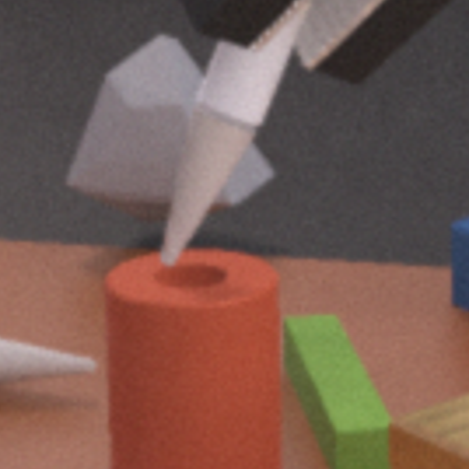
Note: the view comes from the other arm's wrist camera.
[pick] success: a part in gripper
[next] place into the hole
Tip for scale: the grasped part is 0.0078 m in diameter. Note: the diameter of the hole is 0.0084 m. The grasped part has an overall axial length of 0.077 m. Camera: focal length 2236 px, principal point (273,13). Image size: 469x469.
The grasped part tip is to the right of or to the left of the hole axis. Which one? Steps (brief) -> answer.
Tip at (166,262), hole at (191,275)
Gap along the axis ≈ 0.5 mm
Pushed straight in, it lands at (166,266)
Its miss has a component of 24.3 px to the left
Scale that way ≈ 8.82 px/mm
Offset = 24.3 / 8.82 = 2.8 mm
So: left
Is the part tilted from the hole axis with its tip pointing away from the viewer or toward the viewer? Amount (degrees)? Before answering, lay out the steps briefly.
If it were straight, the part would be seen about 72° from end-on
It's seen about 80° from end-on
Its rear end leans 80 - 72 = 8° away from the viewer, so its tip points toward the viewer
So: toward, 8°
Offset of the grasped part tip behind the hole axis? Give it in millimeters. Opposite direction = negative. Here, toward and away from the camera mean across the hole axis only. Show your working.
Tip at (166,262), hole at (191,275)
Gap along the axis ≈ 0.5 mm
Pushed straight in, it lands at (166,266)
Its miss has a component of 10.1 px away from the viewer
Scale that way ≈ 2.81 px/mm
Offset = 10.1 / 2.81 = 3.6 mm
So: 3.6
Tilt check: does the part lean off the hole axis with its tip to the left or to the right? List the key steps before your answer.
Tip at (166,262)
20 mm back along its center line: (232,101)
If it were straight, that would be at (160,92)
The difference has a component of 71.7 px to the right
At about 8.85 px/mm, that's 71.7 / 8.85 = 8.1 mm
Its rear end leans asin(8.1 / 20) = 24° that way, so its tip points to the left
So: left
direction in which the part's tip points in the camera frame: [-0.38, 0.92, 0.05]
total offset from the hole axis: 4.5 mm
